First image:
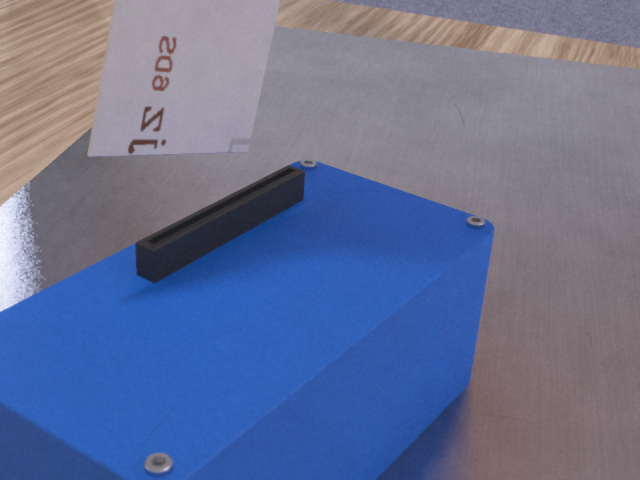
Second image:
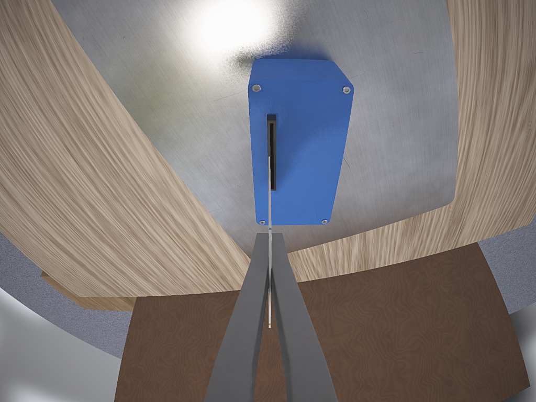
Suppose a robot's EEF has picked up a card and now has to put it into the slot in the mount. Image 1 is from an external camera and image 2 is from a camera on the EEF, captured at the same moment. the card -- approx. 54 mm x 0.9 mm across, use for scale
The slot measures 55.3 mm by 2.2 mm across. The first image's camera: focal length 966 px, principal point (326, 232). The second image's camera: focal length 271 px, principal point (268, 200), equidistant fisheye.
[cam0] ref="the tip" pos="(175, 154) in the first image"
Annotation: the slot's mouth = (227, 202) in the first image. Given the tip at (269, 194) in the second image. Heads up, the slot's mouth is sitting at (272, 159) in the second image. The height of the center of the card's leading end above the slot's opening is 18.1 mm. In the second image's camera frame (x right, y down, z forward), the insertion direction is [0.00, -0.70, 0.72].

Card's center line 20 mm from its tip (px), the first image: (192, 69)
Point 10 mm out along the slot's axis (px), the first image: (227, 166)
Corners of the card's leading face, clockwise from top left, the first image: (92, 155), (241, 151), (244, 152), (95, 157)
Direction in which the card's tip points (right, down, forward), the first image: [-0.23, 0.94, 0.24]
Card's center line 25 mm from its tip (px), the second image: (269, 213)
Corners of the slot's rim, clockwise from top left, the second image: (269, 123), (273, 123), (273, 189), (270, 189)
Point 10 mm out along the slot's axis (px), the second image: (272, 168)
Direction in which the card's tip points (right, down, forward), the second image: [0.00, -0.47, 0.88]
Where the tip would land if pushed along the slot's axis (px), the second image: (269, 177)
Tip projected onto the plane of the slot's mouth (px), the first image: (176, 222)

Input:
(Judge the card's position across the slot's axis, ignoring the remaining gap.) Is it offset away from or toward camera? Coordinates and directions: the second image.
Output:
Away

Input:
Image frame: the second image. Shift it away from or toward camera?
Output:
Toward

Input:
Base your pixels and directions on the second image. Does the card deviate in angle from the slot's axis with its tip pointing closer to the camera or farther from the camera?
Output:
Farther

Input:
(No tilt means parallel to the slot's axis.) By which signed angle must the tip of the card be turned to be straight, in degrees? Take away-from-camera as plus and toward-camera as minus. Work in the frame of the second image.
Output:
-16°

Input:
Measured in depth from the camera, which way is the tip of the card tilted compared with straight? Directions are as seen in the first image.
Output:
Toward the camera
